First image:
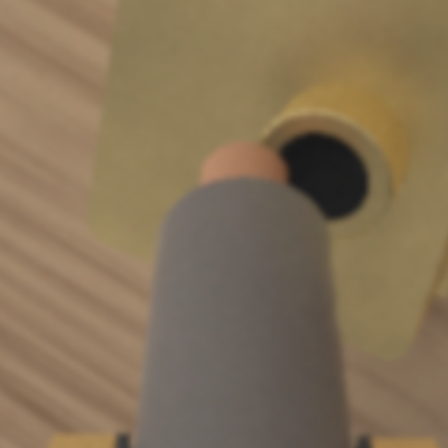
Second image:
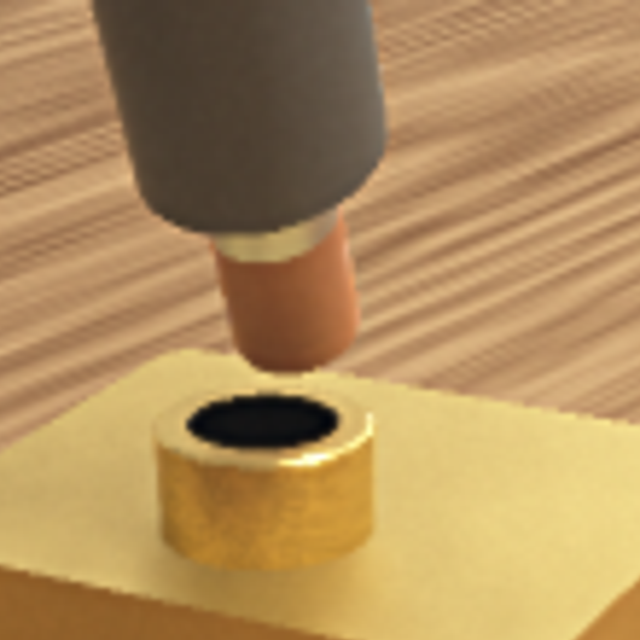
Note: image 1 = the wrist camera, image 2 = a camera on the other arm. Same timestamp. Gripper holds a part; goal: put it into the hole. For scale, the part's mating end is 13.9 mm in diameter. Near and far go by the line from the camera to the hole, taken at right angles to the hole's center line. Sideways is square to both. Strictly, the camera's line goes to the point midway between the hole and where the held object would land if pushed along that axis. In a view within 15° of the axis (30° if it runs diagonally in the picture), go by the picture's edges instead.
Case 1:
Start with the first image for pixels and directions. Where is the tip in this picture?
(244,177)

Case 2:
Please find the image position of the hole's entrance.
(321,177)

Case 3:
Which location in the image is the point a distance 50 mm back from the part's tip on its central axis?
(243,378)

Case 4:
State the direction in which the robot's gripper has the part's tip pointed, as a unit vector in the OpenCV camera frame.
[0.04, -0.54, 0.84]

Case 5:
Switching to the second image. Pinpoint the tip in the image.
(297,331)

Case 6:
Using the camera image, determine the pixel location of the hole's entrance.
(263,421)

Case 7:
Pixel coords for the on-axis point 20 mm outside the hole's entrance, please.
(256,217)

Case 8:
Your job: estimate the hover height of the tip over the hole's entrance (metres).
0.0055 m

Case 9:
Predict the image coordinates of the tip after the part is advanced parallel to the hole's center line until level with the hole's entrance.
(298,385)

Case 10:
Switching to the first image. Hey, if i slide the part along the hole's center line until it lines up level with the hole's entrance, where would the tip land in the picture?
(256,163)

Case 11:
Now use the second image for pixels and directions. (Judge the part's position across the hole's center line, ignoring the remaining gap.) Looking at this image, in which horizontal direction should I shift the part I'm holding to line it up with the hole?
To the left.

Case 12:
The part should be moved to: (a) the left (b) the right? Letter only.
a

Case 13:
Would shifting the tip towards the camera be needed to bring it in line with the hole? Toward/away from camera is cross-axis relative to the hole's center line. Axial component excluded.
Yes

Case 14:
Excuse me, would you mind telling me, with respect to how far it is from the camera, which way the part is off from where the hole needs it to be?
Too far from the camera

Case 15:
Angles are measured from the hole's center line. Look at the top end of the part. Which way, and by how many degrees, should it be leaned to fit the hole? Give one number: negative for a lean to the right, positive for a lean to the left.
-8.7°

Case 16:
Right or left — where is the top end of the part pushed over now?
It is pushed over to the left.

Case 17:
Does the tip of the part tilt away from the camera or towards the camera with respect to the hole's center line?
Away
